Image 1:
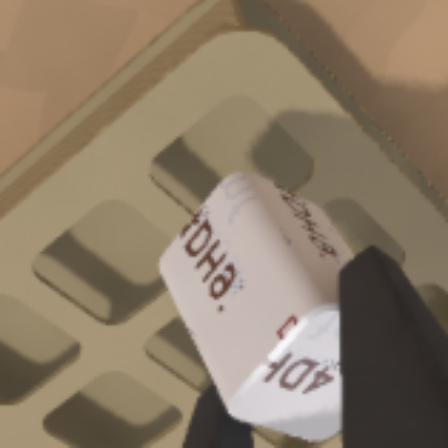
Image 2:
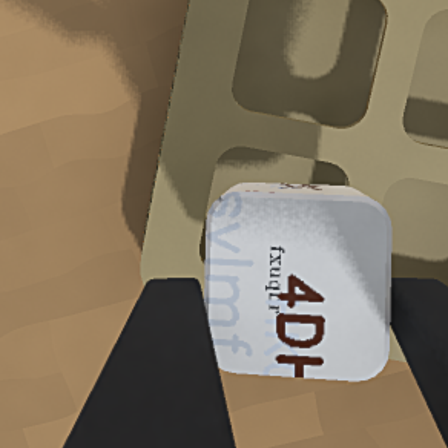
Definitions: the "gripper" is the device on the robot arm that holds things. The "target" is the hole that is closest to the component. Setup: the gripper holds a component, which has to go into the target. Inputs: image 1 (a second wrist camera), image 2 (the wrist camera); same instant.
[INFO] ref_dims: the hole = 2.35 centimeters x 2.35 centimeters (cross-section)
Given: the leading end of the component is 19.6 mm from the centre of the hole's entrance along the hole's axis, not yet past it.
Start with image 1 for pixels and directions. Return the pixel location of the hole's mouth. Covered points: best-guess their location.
[233, 169]
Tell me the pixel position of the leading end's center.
[241, 239]
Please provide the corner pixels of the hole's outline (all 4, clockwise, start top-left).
[138, 170], [240, 85], [324, 169], [226, 245]
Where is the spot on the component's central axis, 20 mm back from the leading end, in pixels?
[289, 320]
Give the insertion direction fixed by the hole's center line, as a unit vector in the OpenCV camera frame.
[-0.16, -0.66, 0.74]
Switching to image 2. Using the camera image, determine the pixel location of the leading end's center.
[293, 256]
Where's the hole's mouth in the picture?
[273, 218]
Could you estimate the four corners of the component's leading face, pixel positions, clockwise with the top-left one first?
[226, 185], [365, 190], [362, 330], [222, 321]
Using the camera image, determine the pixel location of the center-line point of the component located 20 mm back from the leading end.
[295, 272]
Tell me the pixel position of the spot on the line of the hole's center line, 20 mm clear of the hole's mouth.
[285, 254]
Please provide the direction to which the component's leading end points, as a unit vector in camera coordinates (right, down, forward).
[0.17, 0.03, 0.98]
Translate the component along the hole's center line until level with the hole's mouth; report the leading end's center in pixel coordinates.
[280, 221]
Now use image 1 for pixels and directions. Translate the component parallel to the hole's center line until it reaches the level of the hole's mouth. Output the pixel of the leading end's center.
[226, 173]
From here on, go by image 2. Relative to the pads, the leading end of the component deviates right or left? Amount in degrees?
10 degrees right
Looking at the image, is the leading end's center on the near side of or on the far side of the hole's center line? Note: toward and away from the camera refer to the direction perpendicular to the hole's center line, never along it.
Far side
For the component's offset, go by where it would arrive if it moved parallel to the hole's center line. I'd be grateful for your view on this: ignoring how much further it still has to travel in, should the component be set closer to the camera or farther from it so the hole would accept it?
closer
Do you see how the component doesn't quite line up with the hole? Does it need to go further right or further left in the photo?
It needs to go further left.
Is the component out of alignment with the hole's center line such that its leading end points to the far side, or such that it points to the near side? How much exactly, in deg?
13 degrees to the far side
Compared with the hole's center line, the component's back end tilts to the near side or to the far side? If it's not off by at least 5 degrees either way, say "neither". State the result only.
Near side
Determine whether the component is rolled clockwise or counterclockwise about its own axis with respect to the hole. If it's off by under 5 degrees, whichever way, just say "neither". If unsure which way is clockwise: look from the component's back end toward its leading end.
Counterclockwise
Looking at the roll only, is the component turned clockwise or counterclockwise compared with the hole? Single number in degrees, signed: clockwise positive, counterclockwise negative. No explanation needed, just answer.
-10
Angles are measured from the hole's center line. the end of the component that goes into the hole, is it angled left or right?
right
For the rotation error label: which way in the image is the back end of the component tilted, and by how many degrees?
Left, 2°
